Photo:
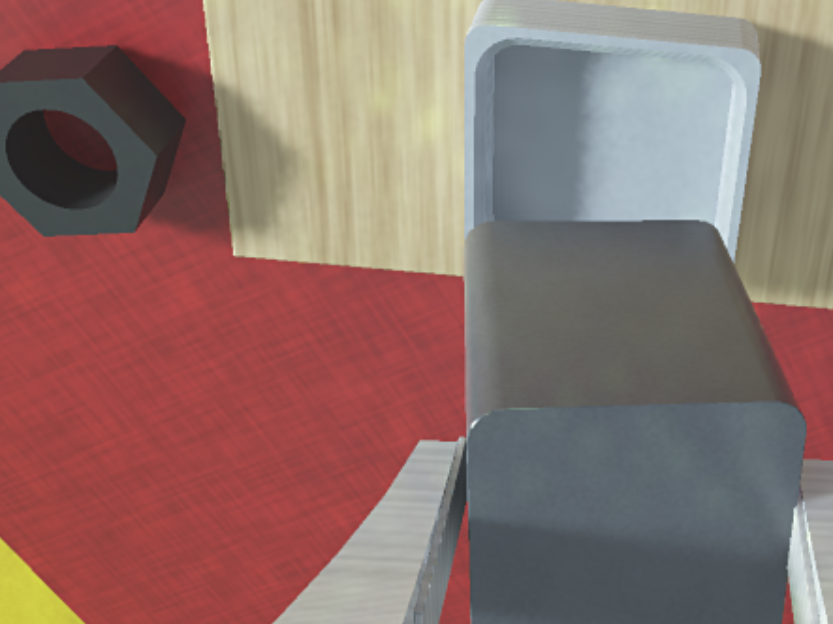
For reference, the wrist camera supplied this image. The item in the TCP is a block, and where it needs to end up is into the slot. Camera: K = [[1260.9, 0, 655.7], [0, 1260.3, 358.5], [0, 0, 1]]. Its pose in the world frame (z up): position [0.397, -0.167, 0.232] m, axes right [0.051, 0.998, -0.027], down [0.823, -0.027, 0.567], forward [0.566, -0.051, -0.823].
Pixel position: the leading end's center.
(592, 336)

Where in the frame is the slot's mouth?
(605, 172)

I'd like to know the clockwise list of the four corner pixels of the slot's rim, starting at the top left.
(486, 45), (739, 69), (711, 285), (483, 265)

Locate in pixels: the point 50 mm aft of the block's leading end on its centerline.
(627, 512)

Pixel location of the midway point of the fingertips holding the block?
(626, 474)

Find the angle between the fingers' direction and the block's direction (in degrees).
8.5 degrees

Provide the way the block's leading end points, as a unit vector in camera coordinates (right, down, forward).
[-0.14, -0.48, 0.86]

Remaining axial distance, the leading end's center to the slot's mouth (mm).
38.3 mm

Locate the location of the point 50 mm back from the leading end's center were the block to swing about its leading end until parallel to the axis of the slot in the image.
(566, 541)

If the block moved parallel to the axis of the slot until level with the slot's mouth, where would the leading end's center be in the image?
(605, 226)

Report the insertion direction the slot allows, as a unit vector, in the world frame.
[0.00, 0.00, -1.00]

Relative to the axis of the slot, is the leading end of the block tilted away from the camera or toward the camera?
Away

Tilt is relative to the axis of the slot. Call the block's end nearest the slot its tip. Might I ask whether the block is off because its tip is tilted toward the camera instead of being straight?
No

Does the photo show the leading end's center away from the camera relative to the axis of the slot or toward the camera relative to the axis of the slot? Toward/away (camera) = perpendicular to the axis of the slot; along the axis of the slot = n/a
Away

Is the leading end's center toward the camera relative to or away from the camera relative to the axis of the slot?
Away

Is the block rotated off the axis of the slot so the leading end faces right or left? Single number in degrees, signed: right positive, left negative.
-8.6

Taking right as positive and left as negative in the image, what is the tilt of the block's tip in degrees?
-8.6°

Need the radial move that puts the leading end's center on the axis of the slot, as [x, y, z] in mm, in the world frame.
[-11.4, 0.7, 0.0]

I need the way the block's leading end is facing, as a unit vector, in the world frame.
[0.08, -0.17, -0.98]

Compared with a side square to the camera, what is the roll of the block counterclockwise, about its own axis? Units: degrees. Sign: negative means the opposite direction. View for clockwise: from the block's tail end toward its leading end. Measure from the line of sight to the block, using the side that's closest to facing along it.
-11.6

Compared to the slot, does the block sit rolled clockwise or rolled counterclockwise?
Counterclockwise

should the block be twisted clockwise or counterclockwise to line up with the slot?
clockwise

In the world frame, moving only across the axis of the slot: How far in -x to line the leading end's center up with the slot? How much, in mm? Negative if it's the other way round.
+11.4

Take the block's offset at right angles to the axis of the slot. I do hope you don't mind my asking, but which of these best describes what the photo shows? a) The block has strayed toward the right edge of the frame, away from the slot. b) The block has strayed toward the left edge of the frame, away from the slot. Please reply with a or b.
a

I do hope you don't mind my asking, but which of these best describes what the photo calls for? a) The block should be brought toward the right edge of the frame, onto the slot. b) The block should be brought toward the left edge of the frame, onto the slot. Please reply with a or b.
b

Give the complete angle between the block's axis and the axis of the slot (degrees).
10.9 degrees
